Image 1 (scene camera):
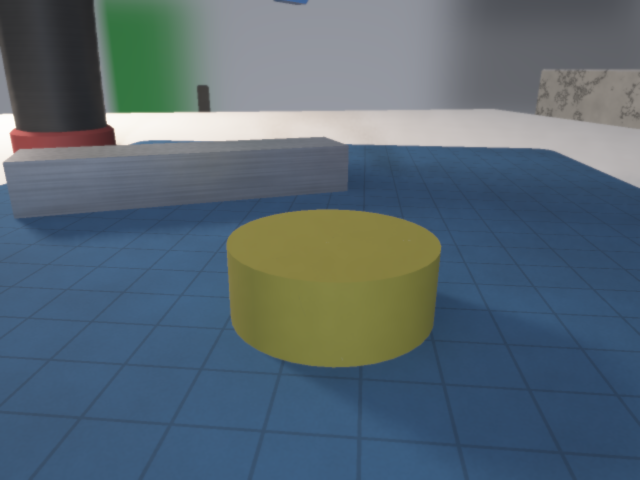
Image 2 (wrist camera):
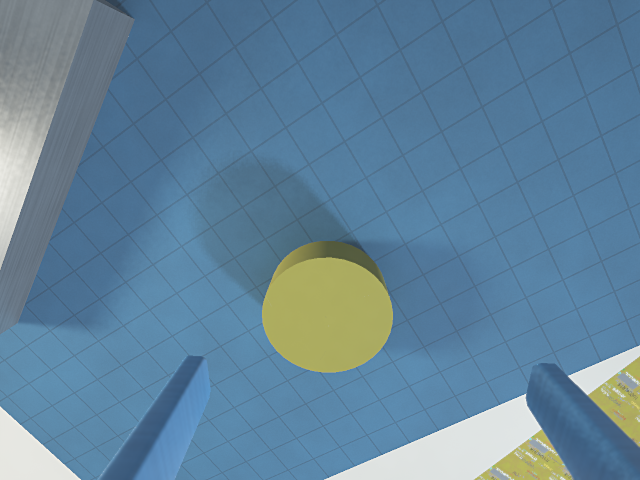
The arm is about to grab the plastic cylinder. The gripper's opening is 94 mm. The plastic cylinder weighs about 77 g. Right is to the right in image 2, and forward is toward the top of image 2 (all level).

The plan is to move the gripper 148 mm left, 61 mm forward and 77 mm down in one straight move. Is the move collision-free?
No.

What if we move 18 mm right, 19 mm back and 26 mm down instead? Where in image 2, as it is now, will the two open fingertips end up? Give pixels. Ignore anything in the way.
(281, 370) and (531, 376)

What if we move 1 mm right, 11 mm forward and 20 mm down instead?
(227, 307) and (506, 311)

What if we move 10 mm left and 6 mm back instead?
(179, 391) and (491, 399)

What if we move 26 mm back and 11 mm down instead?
(226, 416) and (498, 423)

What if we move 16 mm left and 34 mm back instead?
(172, 457) and (459, 466)

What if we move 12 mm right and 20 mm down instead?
(260, 338) and (535, 343)

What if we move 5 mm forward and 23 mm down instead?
(228, 320) and (497, 325)

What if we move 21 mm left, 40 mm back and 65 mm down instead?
(218, 353) and (404, 356)
